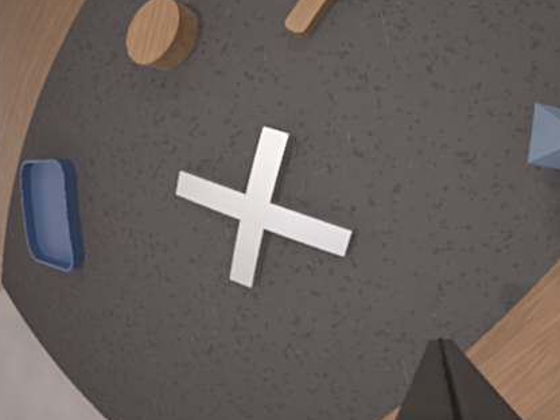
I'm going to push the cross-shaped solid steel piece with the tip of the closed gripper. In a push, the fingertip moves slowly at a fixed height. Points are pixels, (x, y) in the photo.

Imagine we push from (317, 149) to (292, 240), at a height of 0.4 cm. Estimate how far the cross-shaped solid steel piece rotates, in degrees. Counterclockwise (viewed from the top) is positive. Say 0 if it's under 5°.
-22
